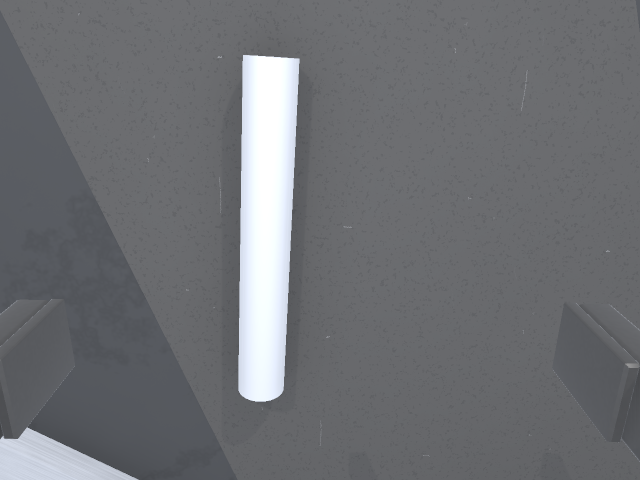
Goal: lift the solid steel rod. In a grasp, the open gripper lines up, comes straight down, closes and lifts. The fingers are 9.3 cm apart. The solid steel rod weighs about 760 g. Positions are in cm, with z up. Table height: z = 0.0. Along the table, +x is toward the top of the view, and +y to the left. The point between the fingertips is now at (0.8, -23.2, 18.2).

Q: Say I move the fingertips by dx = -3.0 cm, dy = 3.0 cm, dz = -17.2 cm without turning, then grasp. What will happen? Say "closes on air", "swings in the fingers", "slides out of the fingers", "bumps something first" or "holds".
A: holds
